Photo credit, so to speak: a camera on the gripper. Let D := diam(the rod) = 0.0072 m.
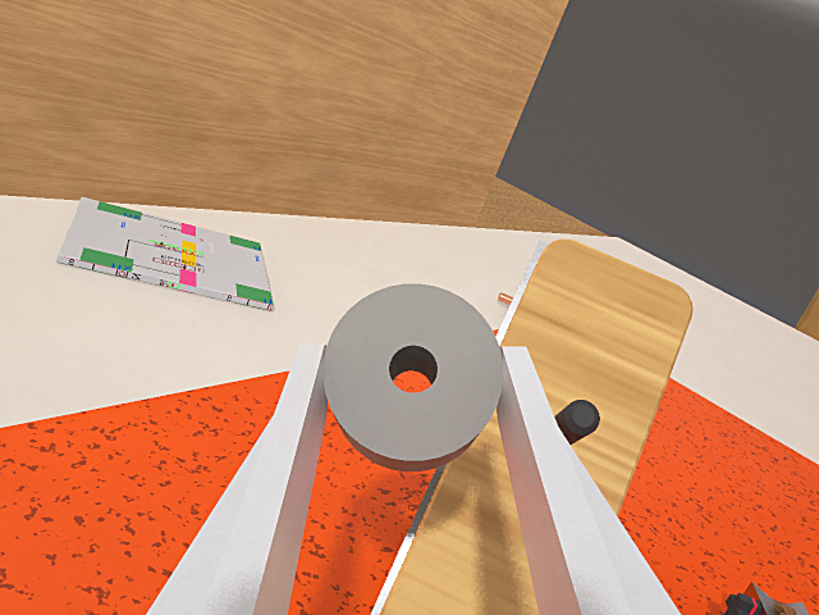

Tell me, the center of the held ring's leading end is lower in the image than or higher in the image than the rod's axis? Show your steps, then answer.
Leading end at (411, 391), rod at (583, 416)
Gap along the axis ≈ 7.3 mm
Pushed straight on, it lands at (410, 398)
Its miss has a component of 17.2 px up in the image
Scale that way ≈ 5.02 px/mm
Offset = 17.2 / 5.02 = 3.4 mm
=> Higher
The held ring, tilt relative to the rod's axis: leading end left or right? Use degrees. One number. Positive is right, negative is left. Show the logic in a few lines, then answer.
Leading end at (411, 391)
10 mm back along its center line: (412, 380)
If it were straight, that would be at (411, 381)
The difference has a component of 0.4 px right
At about 5.64 px/mm, that's 0.4 / 5.64 = 0.1 mm
Its back end leans asin(0.1 / 10) = 1° that way, so its leading end points left
=> -1
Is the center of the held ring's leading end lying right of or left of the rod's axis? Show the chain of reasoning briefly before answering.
Leading end at (411, 391), rod at (583, 416)
Gap along the axis ≈ 7.3 mm
Pushed straight on, it lands at (410, 398)
Its miss has a component of 172.5 px left
Scale that way ≈ 5.03 px/mm
Offset = 172.5 / 5.03 = 34.3 mm
=> Left
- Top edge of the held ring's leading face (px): (411, 316)
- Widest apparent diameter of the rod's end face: 23 px
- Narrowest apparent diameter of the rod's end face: 21 px
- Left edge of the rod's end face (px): (572, 416)
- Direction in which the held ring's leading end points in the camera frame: [-0.02, 0.31, 0.95]
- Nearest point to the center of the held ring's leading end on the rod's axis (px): (592, 410)
